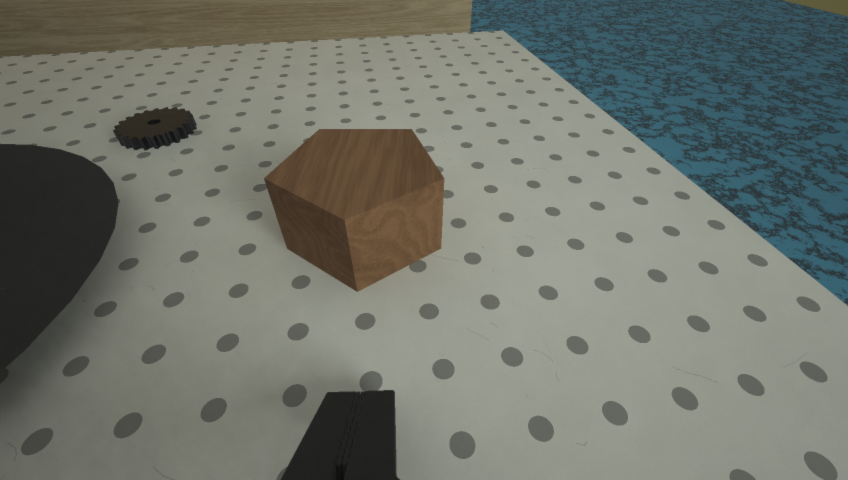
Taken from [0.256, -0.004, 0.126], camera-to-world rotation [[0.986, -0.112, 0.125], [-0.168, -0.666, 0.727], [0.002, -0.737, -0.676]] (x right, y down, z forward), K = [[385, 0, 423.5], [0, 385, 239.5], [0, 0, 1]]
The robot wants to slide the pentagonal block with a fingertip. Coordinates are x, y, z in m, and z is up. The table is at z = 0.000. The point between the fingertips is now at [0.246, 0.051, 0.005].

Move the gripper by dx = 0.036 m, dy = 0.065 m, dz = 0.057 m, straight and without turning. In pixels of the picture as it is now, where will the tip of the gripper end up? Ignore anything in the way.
[437, 134]

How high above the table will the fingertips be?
0.062 m

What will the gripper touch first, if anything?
Nothing

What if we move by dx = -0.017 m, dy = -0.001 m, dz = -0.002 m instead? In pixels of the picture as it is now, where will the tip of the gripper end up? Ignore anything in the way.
[306, 424]

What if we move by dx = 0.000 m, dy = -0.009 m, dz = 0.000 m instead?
[362, 437]

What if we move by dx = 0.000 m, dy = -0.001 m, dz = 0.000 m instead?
[359, 412]

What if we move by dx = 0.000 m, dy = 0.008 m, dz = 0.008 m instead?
[357, 373]

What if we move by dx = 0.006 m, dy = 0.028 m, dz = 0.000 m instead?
[372, 330]
